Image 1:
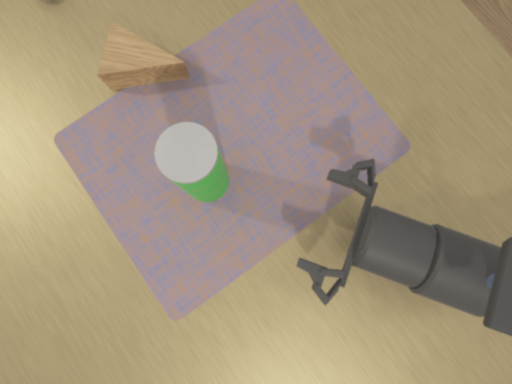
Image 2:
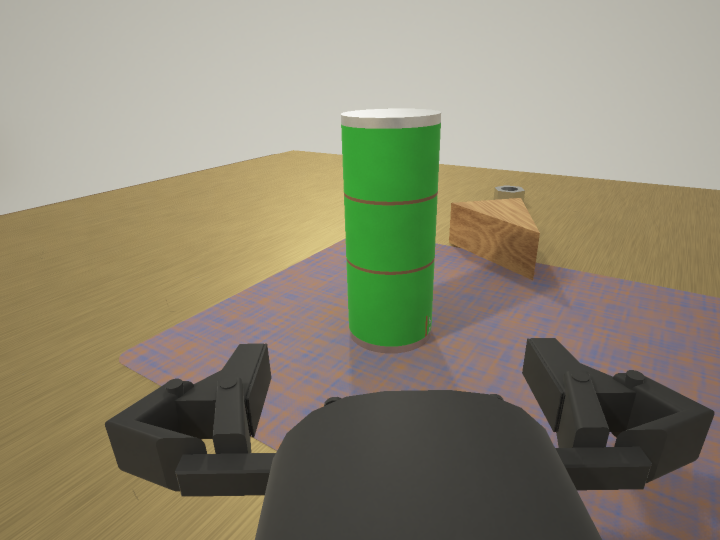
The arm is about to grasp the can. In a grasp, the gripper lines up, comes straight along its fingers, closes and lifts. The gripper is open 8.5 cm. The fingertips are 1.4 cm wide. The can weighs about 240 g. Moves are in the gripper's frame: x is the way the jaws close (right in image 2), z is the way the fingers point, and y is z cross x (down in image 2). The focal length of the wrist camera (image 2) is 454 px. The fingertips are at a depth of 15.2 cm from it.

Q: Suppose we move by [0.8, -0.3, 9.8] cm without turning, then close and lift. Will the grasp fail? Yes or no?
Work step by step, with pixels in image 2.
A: Open fingertips: [317, 247] and [478, 244]
Their height above the table: 7.0 cm
Way in: clear.
Between the pads: nothing. They close 0.3 cm short of it.
Answer: Yes

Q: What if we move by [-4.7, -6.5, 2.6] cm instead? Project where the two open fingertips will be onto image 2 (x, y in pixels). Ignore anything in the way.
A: [123, 154] and [379, 147]

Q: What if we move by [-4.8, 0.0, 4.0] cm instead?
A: [173, 306] and [377, 301]

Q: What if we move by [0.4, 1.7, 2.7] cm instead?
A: [296, 355] and [507, 351]

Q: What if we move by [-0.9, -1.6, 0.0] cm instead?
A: [236, 320] and [501, 314]
